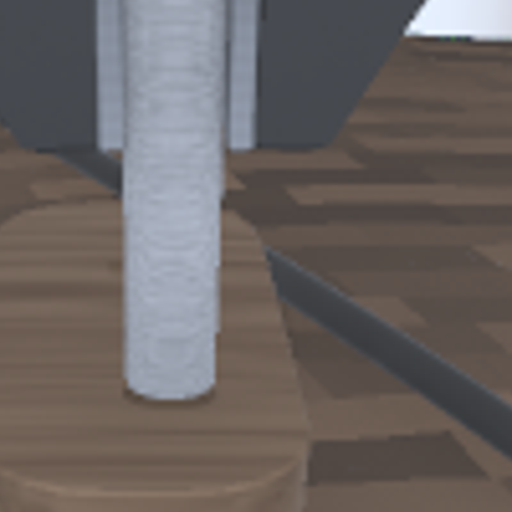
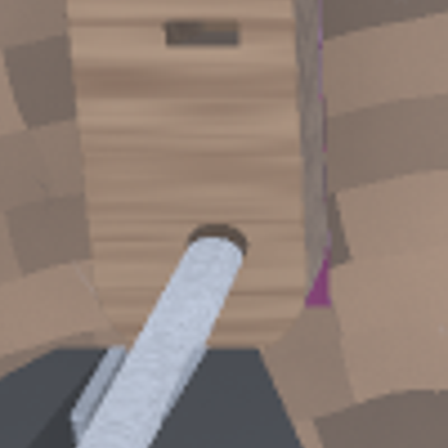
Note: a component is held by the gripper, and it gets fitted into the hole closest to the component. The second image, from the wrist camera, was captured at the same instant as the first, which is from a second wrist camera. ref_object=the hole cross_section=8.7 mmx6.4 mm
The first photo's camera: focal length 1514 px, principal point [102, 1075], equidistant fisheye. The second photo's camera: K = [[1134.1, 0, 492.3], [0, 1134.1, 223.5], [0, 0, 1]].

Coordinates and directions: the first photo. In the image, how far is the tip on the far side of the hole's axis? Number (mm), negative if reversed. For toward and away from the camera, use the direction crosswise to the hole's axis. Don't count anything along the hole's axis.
-1.0
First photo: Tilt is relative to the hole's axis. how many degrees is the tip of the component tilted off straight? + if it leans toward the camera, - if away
-11°
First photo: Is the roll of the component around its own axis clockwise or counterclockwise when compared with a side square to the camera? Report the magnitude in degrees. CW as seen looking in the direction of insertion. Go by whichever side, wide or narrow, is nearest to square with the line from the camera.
Hard to tell from this view: probably between 8° clockwise and 20° counterclockwise. A closer look or another angle would help.
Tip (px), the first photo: [170, 381]
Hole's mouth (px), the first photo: [169, 393]
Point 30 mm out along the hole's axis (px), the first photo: [179, 88]
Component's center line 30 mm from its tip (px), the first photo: [173, 96]
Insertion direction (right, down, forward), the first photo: [0.00, 0.58, 0.81]
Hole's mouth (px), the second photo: [217, 245]
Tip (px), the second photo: [214, 255]
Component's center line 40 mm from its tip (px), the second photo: [130, 423]
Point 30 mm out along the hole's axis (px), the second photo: [161, 316]
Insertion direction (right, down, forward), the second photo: [-0.02, -0.26, 0.97]
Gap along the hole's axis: 1.8 mm
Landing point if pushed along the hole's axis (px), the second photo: [217, 251]
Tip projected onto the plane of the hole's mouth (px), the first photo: [170, 398]
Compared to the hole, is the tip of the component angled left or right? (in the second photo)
Right.
